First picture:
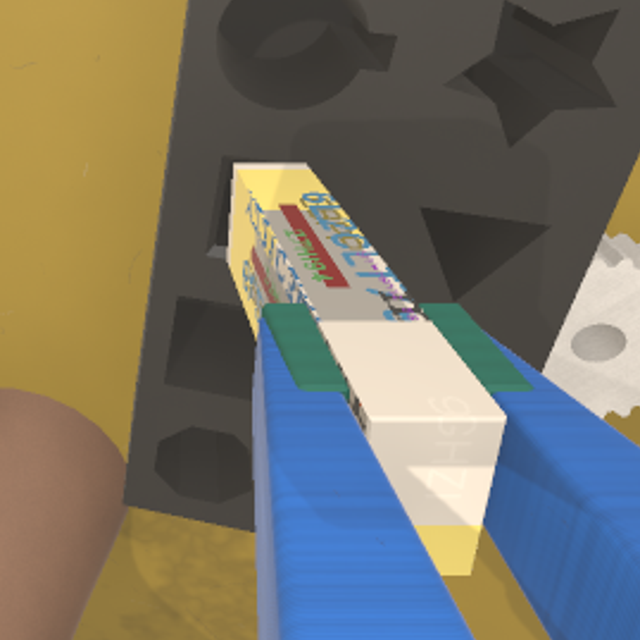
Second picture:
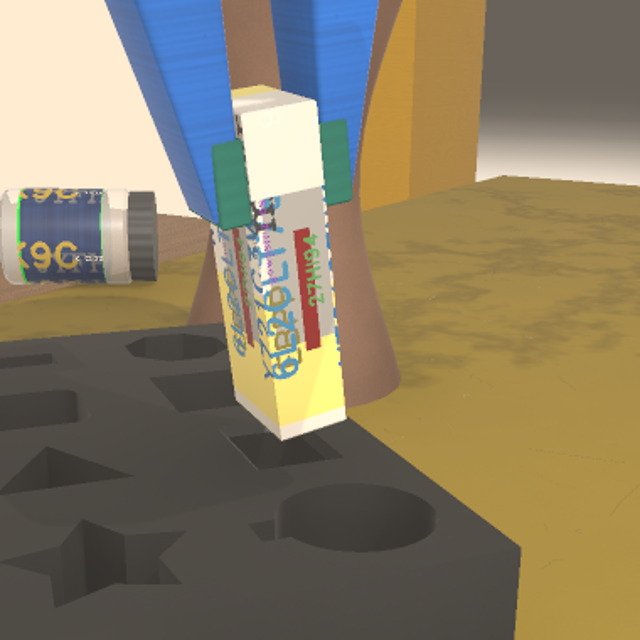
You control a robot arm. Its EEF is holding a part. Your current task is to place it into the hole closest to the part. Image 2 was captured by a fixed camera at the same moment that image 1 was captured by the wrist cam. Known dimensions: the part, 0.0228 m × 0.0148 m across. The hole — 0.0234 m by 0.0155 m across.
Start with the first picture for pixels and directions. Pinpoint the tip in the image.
(264, 212)
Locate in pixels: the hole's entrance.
(256, 213)
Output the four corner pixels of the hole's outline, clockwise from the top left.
(230, 163), (301, 173), (281, 260), (214, 250)
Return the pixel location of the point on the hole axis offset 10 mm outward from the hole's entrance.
(260, 239)
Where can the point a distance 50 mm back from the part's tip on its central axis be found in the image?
(366, 397)
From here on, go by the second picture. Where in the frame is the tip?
(289, 410)
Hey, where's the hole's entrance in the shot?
(278, 441)
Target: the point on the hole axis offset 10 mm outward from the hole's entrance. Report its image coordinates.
(278, 398)
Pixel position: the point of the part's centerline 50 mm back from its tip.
(261, 177)
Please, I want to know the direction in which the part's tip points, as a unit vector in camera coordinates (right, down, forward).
[0.08, 0.89, 0.45]
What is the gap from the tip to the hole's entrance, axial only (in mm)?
9 mm
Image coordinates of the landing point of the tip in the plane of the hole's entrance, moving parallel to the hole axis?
(289, 451)
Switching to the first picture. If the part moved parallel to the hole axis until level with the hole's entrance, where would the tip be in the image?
(260, 188)
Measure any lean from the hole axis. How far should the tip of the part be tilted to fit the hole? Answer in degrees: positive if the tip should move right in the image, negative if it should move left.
+10°
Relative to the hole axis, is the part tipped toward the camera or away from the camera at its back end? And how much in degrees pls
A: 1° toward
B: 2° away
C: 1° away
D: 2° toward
D
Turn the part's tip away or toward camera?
toward
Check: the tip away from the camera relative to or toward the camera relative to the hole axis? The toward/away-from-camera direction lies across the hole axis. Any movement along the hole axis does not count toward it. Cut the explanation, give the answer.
Toward
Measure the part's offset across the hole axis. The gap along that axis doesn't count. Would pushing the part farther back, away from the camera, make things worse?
No
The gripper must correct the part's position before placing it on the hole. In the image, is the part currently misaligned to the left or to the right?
To the right
